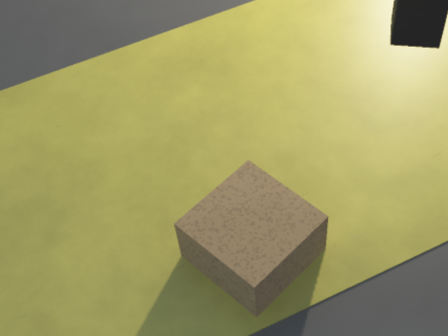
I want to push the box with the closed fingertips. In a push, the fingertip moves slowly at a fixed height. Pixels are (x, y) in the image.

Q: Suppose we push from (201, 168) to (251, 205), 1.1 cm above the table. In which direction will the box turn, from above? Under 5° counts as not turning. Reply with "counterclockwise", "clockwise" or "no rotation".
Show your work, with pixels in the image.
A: In the image, it goes mostly right.
The center of mass is at (252, 236). Projected to the push's height, it's at (252, 244).
The push's line passes above the center of mass.
Pushing right, above the center of mass, turns it clockwise.
Answer: clockwise
